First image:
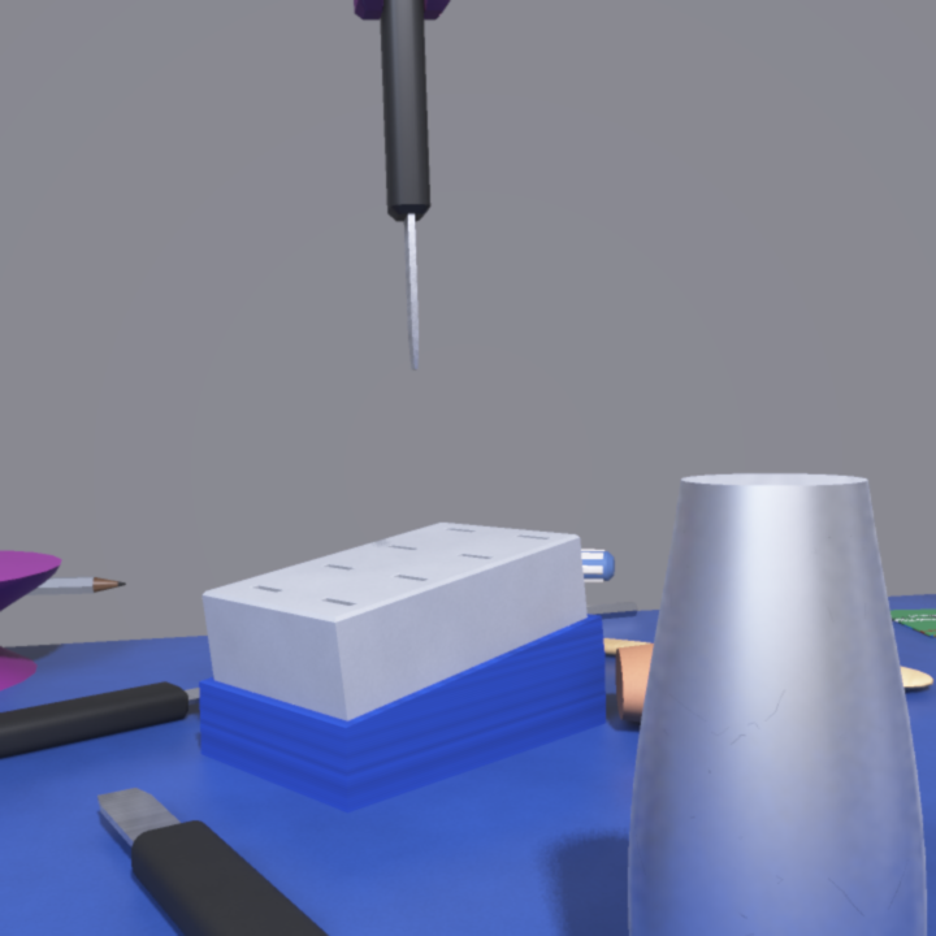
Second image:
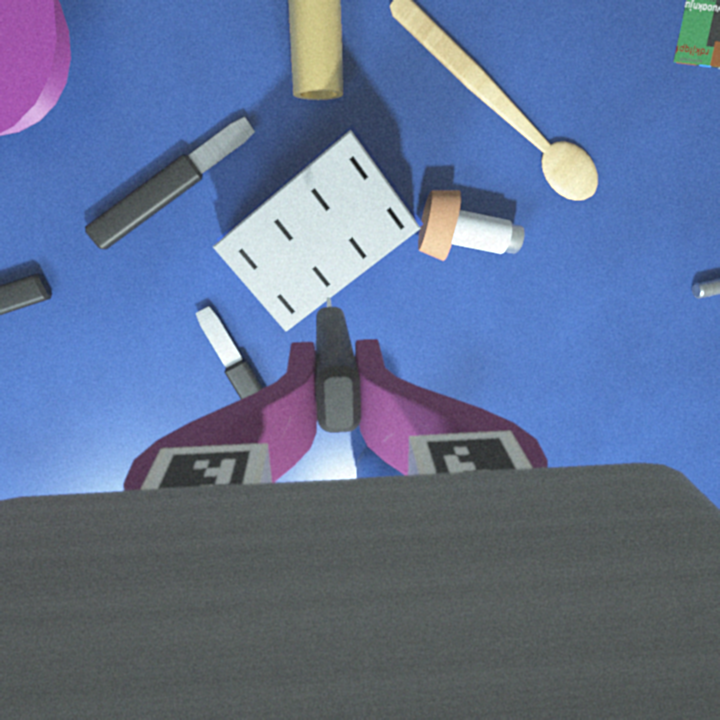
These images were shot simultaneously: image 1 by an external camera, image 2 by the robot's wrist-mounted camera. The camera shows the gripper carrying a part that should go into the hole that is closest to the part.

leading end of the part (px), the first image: (414, 369)
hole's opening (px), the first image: (410, 577)
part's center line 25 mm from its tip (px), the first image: (410, 270)
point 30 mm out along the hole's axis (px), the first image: (397, 464)
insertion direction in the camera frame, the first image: [0.10, 0.98, 0.14]
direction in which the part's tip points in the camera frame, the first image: [0.03, 1.00, 0.07]
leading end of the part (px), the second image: (328, 307)
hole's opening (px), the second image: (321, 276)
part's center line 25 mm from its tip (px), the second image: (329, 320)
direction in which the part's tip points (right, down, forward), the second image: [-0.09, -0.28, 0.96]
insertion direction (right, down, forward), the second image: [-0.01, -0.34, 0.94]
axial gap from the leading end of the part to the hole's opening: 53.9 mm
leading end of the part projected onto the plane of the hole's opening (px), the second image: (334, 281)
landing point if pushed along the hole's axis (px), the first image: (437, 575)

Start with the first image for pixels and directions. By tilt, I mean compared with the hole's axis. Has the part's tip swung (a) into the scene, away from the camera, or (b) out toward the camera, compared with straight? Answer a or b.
b

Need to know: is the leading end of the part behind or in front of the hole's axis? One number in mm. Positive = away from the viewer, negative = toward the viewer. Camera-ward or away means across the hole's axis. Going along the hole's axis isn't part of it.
-2.1

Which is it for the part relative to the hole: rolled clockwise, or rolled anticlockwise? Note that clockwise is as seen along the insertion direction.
clockwise

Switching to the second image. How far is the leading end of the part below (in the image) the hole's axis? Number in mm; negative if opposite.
+2.5

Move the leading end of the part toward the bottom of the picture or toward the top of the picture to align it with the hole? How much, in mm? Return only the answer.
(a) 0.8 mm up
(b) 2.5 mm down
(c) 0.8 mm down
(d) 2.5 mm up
d
